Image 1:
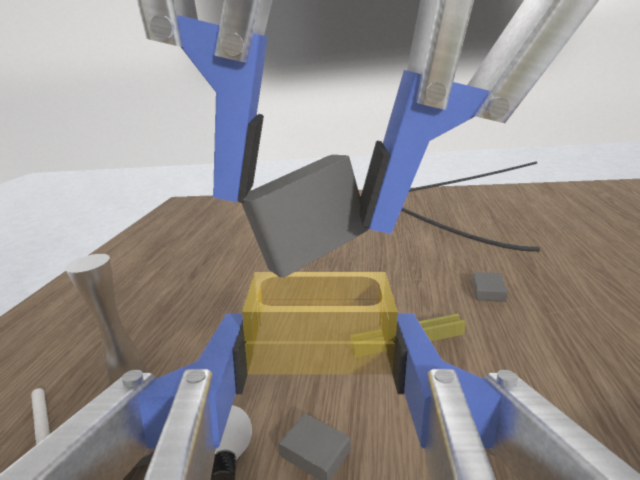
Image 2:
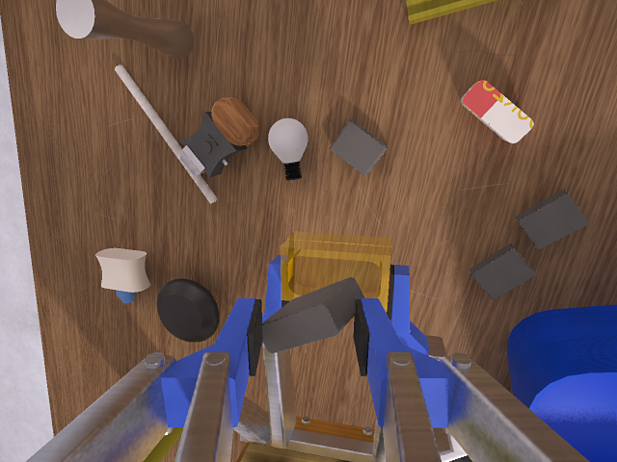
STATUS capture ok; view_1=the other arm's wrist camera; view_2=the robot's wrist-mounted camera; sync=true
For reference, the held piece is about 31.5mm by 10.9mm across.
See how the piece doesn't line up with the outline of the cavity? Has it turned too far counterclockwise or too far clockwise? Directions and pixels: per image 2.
counterclockwise
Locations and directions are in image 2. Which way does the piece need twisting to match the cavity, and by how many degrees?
Clockwise, 32°
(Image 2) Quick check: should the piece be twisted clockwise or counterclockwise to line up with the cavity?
clockwise
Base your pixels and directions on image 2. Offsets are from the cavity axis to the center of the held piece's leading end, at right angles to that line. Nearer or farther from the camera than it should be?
farther
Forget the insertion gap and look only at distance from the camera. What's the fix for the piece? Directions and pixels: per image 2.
Move it toward the camera.
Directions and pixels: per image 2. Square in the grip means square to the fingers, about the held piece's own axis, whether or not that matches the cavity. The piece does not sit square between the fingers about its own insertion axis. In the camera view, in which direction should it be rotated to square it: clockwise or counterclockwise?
Clockwise
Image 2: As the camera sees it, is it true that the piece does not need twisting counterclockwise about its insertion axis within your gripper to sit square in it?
Yes
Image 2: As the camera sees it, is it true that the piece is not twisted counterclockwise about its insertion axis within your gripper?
No
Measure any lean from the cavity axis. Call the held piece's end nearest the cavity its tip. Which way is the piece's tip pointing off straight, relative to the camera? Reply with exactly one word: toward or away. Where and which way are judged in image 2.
toward
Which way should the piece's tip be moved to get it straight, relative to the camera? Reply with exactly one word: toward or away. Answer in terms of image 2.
away
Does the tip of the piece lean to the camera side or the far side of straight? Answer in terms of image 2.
It leans to the camera side, by 6°.
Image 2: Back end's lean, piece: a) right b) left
b
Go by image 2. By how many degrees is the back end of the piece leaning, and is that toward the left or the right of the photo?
16°, toward the left.
